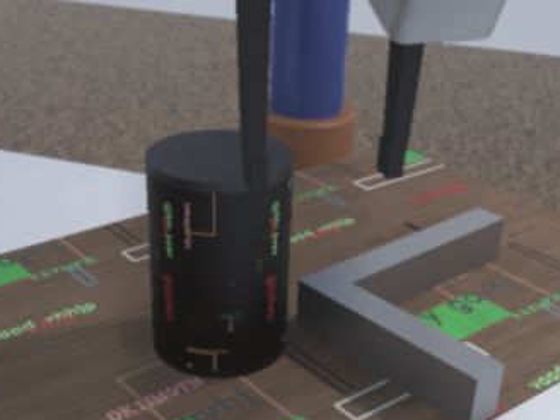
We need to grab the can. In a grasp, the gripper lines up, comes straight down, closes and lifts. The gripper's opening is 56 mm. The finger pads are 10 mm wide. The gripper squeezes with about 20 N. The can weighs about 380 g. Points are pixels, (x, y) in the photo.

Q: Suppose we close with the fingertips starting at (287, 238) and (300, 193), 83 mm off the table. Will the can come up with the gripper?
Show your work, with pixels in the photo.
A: Way in: clear.
The fingers overlap it by 27 mm from their tips.
They meet a corner or a slope.
That's too steep for friction to hold.
Answer: No
